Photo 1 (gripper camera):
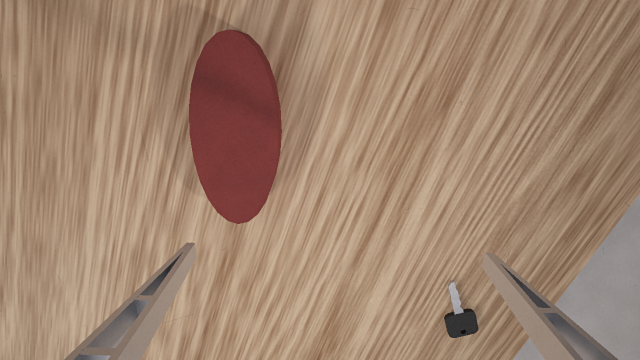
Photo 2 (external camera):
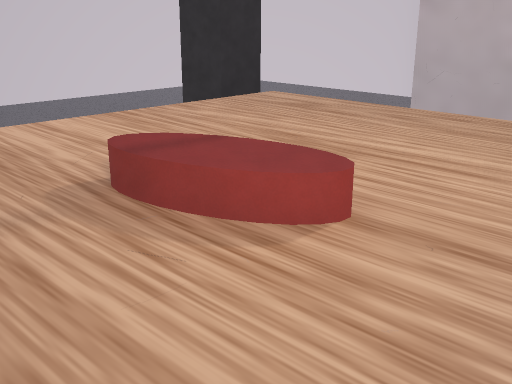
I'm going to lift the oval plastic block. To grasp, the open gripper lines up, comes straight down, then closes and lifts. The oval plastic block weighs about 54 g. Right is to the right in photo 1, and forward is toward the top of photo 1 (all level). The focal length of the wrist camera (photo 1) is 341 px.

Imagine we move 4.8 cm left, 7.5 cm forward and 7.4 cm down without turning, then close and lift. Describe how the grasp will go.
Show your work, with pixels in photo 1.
Open fingertips: (126, 30) and (344, 39)
Their height above the table: 0.6 cm
Way in: clear.
The fingers overlap it by 1.1 cm from their tips.
They meet a corner or a slope.
That's too steep for friction to hold.
Answer: It slips out as the fingers close.

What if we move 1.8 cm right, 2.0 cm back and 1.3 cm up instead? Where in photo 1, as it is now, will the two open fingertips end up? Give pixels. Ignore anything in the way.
(241, 319) and (539, 328)

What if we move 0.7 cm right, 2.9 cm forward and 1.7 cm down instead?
(218, 160) and (494, 170)

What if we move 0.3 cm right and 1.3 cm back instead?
(208, 278) and (485, 287)

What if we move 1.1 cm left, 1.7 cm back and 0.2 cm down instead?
(176, 284) and (446, 292)

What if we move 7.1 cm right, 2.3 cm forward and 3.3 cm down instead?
(381, 161) and (622, 170)

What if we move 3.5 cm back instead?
(207, 324) and (467, 332)
